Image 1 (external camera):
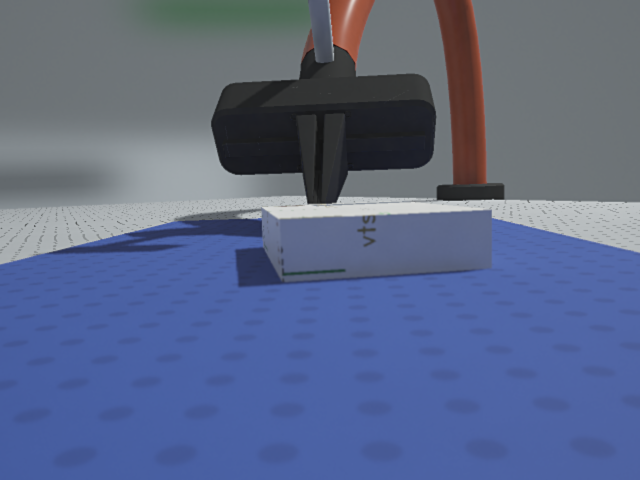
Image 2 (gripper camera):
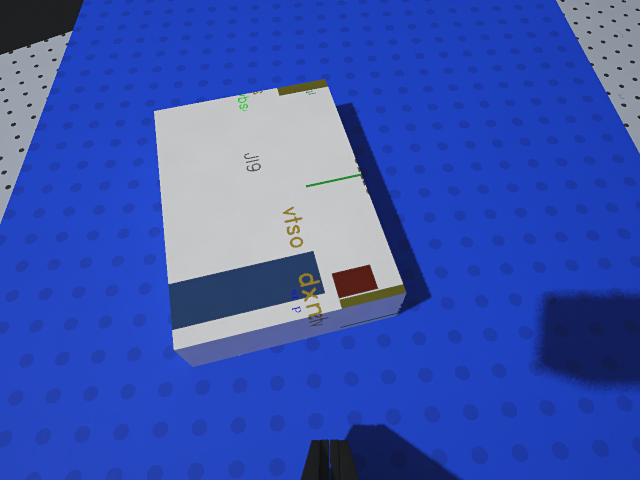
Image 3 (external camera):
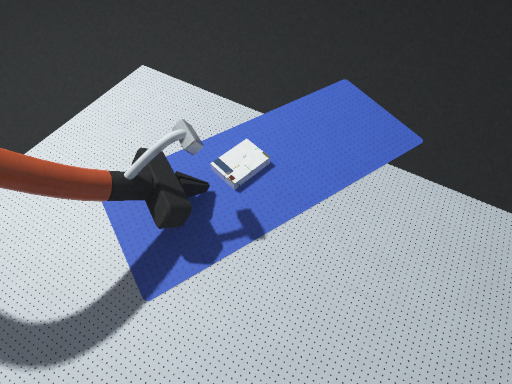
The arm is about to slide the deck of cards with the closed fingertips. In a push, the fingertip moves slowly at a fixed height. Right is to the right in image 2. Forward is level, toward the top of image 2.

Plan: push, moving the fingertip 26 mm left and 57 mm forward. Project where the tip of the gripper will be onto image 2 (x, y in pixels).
[250, 266]

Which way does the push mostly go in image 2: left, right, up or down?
up

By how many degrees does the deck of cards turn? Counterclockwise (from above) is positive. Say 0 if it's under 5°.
-11

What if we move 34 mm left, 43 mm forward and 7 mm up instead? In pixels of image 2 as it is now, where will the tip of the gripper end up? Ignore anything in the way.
[217, 300]
